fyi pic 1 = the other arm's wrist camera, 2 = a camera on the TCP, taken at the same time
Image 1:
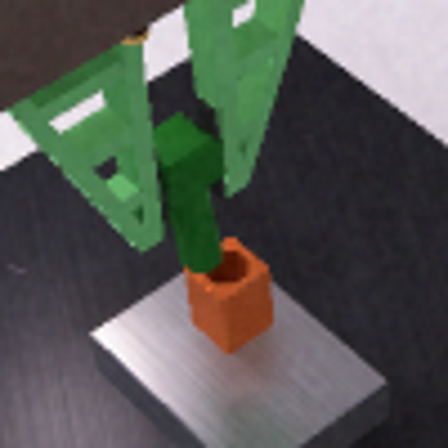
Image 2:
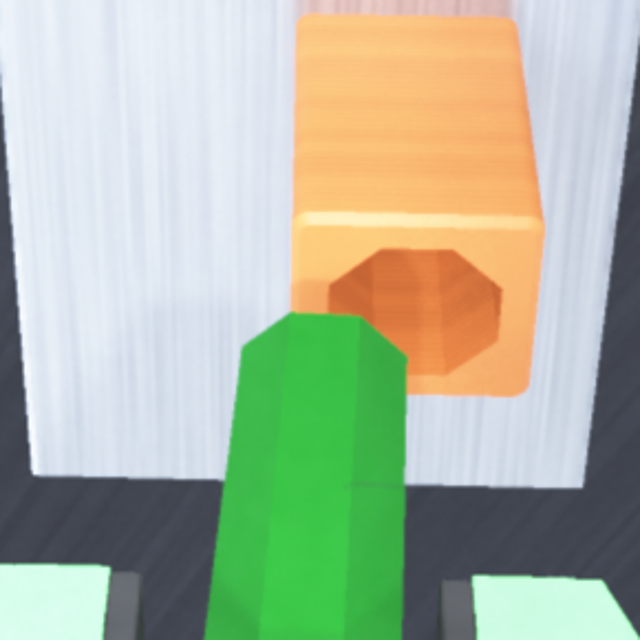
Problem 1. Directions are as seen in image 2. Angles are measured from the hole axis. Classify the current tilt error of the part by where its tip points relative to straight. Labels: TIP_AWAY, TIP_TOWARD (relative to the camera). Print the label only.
TIP_AWAY
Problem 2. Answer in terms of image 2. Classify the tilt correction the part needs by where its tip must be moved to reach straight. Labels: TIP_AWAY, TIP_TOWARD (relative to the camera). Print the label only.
TIP_TOWARD
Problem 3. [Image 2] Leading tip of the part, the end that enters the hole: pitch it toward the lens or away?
Toward the lens
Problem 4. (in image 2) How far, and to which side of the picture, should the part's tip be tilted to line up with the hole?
3° to the left
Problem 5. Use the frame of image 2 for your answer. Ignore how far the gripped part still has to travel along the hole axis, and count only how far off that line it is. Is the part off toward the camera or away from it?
toward
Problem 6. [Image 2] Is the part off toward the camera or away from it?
toward
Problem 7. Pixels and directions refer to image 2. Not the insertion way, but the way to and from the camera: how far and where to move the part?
1.3 mm farther from the camera
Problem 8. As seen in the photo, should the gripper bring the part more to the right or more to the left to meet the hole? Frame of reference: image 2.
It should bring it more to the right.
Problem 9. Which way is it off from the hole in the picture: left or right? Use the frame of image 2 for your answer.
Left
